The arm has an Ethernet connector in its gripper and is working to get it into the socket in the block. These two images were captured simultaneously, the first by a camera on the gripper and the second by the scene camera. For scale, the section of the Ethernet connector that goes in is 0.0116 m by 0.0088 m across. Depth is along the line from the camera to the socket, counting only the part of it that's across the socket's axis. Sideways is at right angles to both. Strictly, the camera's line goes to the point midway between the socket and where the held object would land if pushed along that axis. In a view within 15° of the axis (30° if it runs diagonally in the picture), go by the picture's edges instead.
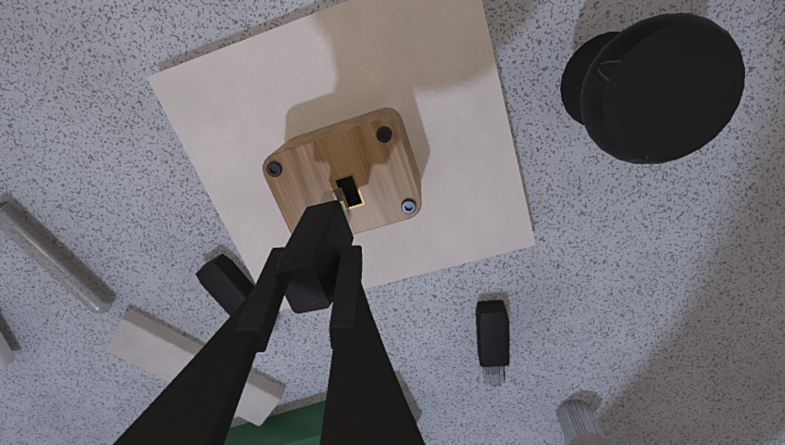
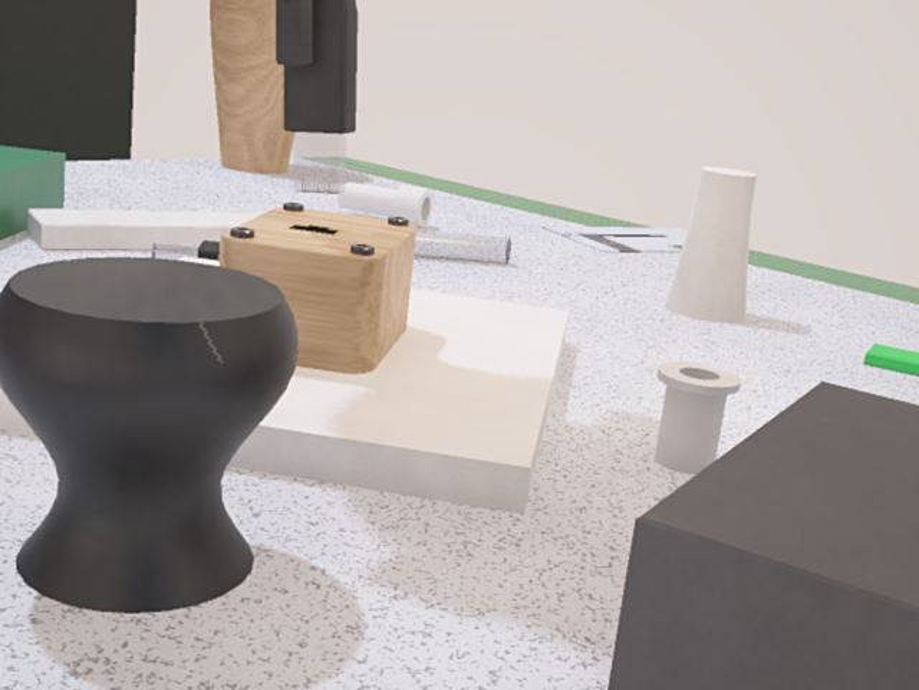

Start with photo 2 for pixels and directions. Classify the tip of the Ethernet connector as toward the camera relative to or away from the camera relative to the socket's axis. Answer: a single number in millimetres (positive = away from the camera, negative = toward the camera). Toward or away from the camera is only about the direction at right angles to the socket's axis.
3

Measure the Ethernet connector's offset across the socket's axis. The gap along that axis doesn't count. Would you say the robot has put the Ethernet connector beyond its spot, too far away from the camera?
Yes

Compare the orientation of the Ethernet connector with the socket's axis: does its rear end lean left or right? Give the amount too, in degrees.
left, 4°

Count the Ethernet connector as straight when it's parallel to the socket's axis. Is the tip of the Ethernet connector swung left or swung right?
It's swung right.

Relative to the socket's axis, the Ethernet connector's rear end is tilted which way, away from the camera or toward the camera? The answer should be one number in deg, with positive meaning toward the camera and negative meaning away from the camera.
-4

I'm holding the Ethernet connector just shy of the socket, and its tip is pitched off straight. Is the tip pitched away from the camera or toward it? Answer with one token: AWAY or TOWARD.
TOWARD
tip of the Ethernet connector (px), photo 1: [338, 203]
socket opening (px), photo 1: [349, 192]
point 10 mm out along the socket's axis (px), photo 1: [345, 201]
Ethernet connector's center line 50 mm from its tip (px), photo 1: [303, 290]
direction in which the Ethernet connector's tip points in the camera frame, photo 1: [0.06, -0.47, 0.88]
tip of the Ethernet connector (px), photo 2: [319, 192]
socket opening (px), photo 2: [313, 229]
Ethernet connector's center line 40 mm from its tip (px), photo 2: [321, 29]
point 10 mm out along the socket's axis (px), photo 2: [317, 190]
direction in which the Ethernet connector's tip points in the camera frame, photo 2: [-0.04, 0.98, 0.21]
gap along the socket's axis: 9 mm
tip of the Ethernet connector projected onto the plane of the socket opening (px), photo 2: [316, 228]
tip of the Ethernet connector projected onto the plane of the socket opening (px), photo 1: [342, 194]

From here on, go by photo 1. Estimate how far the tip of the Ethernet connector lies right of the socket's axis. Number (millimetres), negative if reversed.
-2

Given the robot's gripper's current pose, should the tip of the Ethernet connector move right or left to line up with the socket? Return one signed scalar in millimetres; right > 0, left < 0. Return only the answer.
2
